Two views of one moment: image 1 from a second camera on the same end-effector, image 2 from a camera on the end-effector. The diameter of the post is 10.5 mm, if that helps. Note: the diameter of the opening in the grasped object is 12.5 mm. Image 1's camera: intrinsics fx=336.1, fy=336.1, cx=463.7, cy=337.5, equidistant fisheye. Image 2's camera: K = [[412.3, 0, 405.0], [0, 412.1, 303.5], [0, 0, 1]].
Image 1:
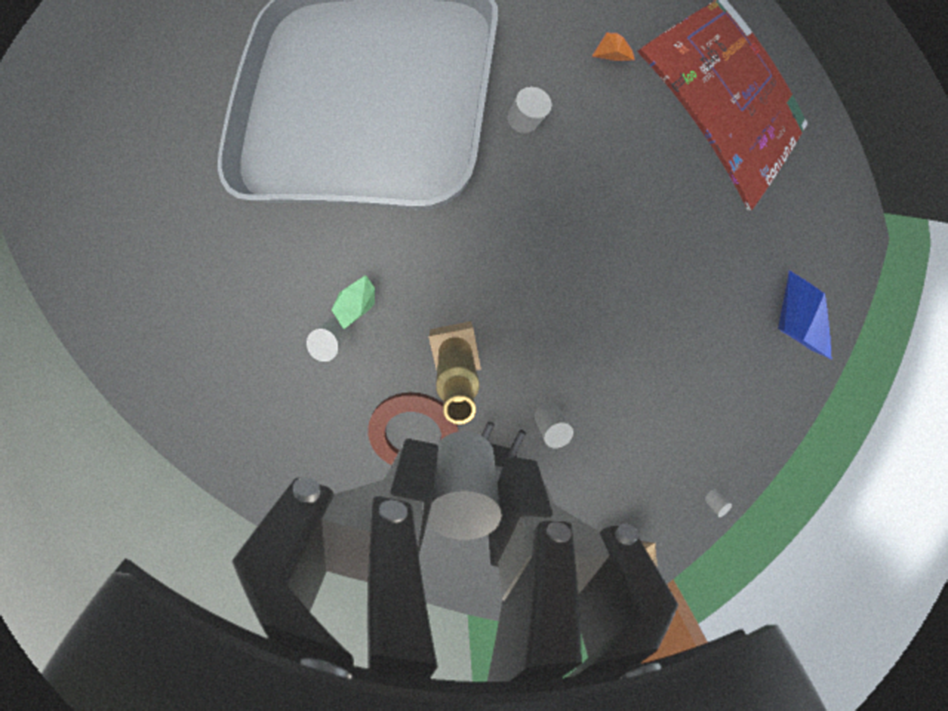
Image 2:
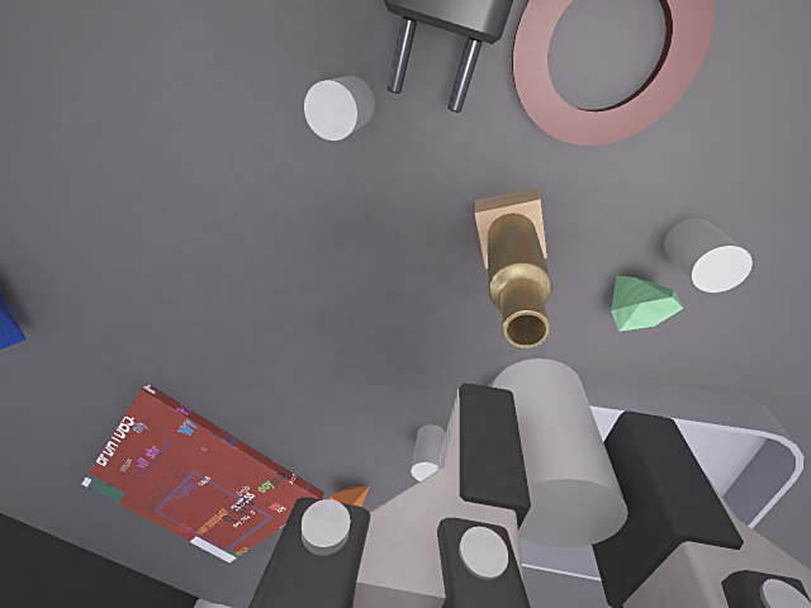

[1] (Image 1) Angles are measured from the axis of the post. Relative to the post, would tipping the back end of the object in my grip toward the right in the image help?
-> Yes
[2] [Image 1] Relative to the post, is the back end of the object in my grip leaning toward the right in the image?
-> No
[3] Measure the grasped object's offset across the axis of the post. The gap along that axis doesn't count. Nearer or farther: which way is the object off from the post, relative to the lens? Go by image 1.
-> Farther
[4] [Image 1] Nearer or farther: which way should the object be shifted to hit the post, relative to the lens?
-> Nearer
